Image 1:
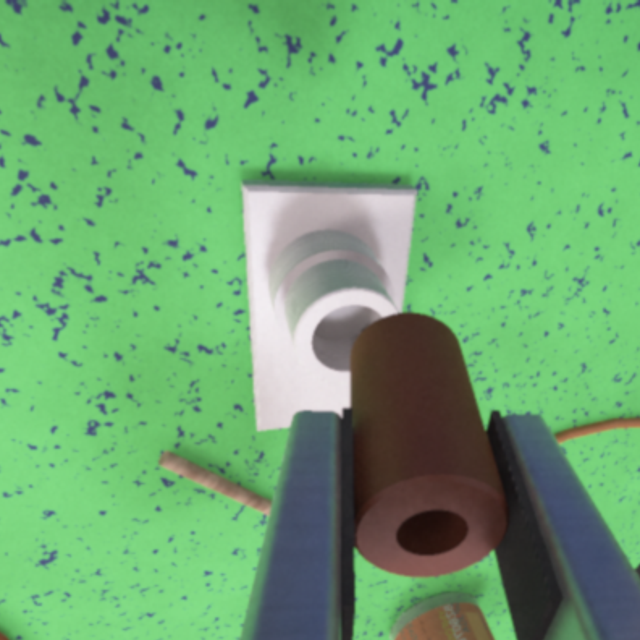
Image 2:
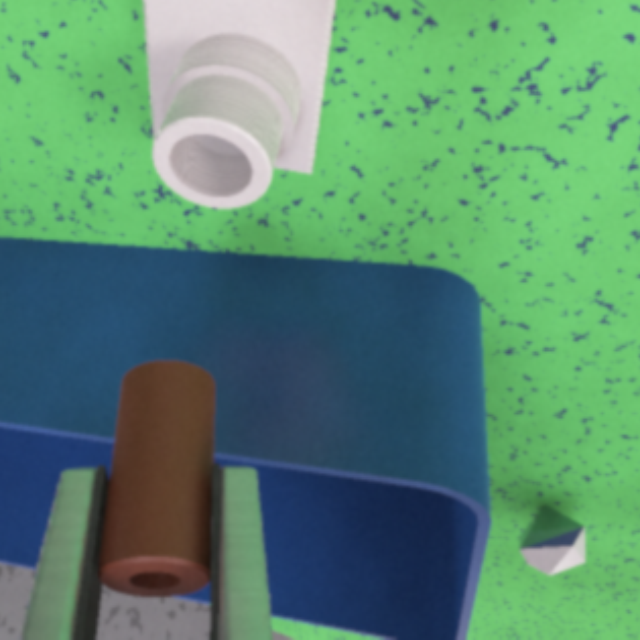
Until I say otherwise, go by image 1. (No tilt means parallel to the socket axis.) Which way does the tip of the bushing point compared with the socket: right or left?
Right

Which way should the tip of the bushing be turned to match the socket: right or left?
Left

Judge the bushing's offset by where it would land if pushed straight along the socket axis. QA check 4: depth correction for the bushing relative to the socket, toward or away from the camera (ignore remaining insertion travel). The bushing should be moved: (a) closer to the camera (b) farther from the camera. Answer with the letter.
b

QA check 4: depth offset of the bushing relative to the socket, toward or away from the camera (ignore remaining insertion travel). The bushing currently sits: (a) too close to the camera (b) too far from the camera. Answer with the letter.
a

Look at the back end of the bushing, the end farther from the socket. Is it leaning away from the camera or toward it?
Toward it

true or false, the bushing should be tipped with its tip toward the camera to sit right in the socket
true
